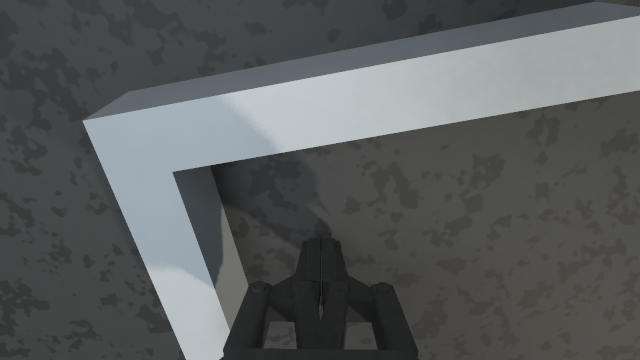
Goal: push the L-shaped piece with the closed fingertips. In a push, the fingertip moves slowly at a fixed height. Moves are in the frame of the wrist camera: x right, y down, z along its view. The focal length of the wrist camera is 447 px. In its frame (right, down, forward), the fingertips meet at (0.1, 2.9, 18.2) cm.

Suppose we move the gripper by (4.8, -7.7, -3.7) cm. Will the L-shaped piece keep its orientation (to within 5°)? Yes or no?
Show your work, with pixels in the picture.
The push goes from (321, 250) to (468, 30).
In the picture, it goes mostly up.
The center of mass is at (297, 152). Projected to the push's height, it's at (298, 139).
The push's line passes right of the center of mass.
Pushing up, right of the center of mass, turns it counterclockwise.
Answer: No

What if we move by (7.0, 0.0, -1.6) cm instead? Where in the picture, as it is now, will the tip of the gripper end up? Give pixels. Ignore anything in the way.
(510, 257)
